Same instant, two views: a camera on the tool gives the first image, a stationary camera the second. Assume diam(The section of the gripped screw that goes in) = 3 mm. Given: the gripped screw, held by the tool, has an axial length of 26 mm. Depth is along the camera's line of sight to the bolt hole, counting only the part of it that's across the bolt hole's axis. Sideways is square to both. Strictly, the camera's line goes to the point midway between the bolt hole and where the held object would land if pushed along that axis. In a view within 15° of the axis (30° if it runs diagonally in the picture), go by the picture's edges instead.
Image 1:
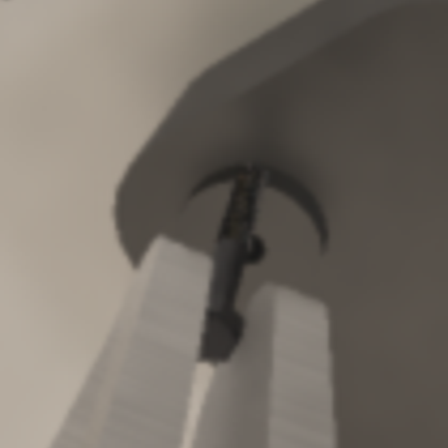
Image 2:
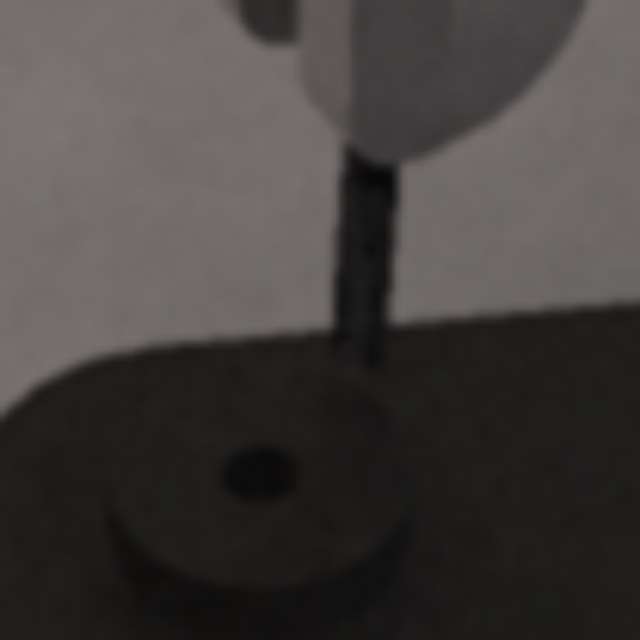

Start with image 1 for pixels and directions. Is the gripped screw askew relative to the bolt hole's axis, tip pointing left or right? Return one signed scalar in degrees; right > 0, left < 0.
-4.2
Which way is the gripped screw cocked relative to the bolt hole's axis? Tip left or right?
Left
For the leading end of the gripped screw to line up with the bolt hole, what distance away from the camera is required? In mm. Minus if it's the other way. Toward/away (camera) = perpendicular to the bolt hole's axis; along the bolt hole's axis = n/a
8.5
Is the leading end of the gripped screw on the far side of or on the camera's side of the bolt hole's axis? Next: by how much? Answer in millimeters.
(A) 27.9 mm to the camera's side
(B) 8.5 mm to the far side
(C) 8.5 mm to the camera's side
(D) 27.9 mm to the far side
C
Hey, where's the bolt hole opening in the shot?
[246, 248]
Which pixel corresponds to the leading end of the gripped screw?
[252, 175]
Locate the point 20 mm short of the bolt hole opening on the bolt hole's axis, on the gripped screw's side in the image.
[197, 365]
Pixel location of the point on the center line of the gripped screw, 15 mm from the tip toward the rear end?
[228, 259]
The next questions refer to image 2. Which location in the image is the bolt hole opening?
[260, 474]
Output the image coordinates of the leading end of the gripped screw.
[358, 351]
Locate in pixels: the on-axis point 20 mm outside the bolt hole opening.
[256, 192]
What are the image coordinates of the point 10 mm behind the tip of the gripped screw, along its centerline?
[367, 220]
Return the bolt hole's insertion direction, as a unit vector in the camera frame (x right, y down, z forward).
[0.00, 0.63, 0.77]
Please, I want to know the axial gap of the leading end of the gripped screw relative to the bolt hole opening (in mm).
1.1
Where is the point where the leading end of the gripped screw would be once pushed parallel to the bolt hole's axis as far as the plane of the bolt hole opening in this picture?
[358, 365]
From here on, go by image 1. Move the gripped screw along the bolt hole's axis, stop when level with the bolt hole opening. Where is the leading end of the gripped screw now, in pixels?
[254, 170]
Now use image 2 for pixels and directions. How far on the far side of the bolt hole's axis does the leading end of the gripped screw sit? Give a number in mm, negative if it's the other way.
7.4
